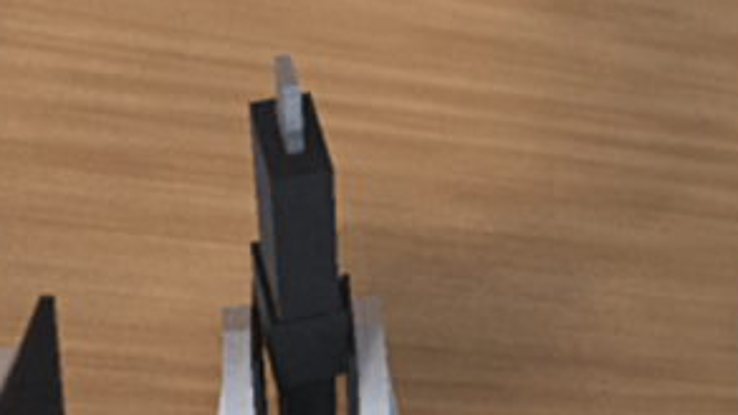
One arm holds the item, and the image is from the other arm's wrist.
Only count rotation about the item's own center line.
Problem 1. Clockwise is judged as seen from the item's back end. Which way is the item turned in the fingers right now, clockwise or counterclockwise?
clockwise
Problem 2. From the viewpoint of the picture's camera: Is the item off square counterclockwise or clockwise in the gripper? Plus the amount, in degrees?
10 degrees counterclockwise
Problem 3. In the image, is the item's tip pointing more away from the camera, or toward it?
toward
